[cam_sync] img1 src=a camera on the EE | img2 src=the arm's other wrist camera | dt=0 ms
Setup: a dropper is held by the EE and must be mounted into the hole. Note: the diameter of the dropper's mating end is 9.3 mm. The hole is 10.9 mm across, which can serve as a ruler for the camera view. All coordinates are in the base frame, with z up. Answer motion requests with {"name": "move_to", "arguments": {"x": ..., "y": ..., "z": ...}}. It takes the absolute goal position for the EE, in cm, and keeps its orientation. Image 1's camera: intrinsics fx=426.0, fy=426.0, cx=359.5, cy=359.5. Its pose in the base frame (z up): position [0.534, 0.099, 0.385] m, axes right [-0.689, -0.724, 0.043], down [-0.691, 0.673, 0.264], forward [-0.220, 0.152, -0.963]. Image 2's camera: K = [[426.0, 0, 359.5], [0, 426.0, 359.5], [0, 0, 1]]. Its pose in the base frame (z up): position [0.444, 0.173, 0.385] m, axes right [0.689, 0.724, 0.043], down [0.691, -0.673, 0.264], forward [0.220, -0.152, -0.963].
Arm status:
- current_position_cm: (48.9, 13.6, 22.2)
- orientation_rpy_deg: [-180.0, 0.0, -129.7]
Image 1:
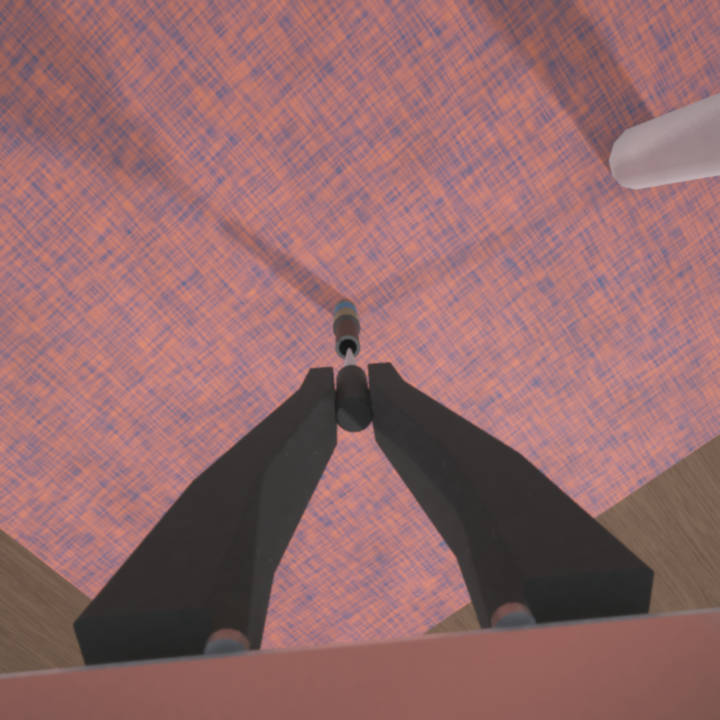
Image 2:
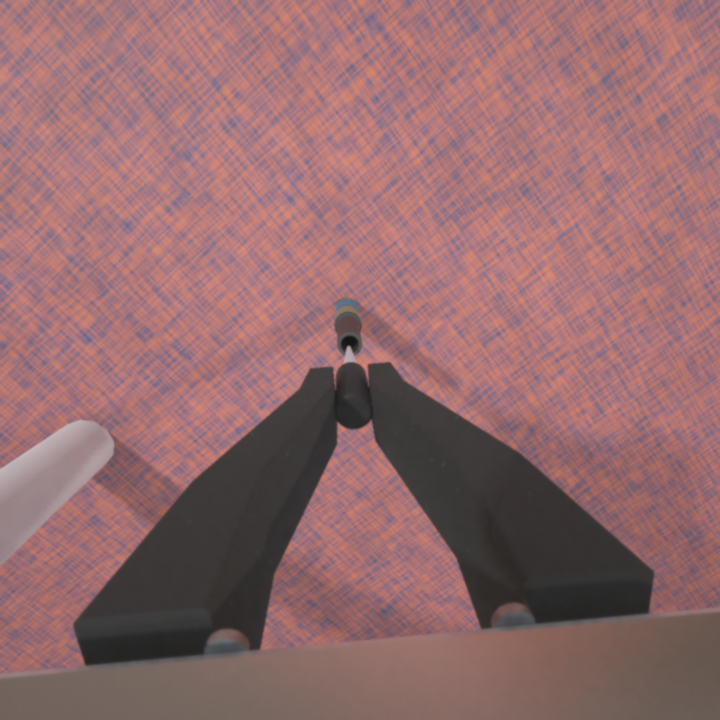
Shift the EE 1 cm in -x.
{"name": "move_to", "arguments": {"x": 47.9, "y": 13.6, "z": 22.2}}
